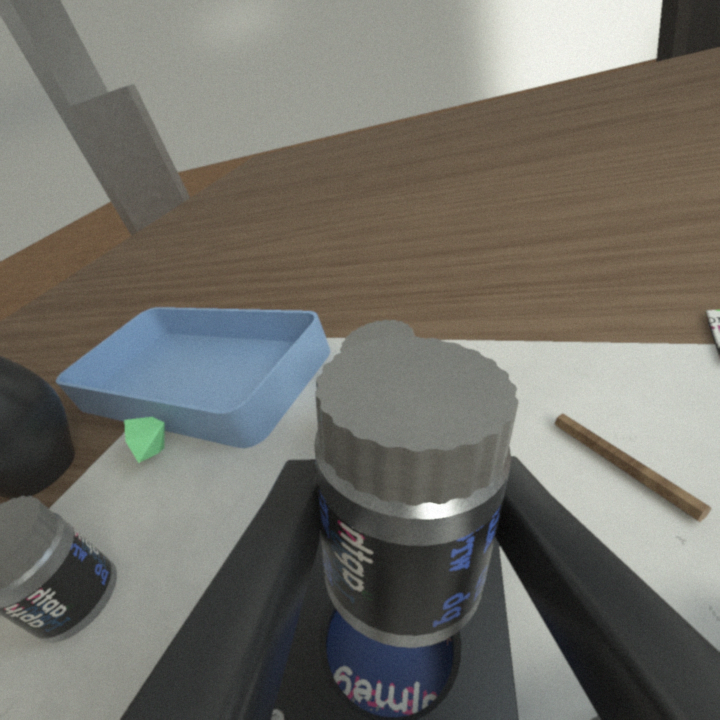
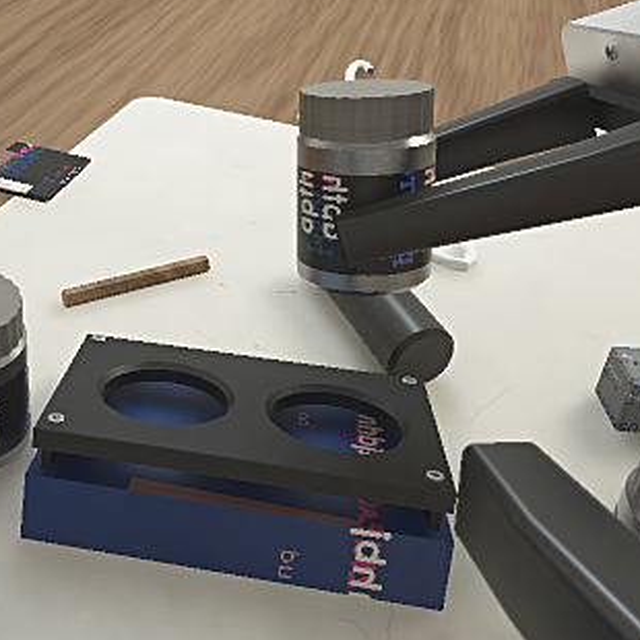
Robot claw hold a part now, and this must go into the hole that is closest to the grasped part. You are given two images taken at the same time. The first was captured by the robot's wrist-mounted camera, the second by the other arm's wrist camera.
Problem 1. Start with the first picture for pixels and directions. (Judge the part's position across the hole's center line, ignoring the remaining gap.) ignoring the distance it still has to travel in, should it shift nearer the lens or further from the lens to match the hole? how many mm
further from the lens, 1.5 mm
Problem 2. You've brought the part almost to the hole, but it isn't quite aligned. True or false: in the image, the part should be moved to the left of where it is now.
True
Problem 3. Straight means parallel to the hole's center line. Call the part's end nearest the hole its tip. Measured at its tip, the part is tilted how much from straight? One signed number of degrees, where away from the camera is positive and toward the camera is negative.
-8°
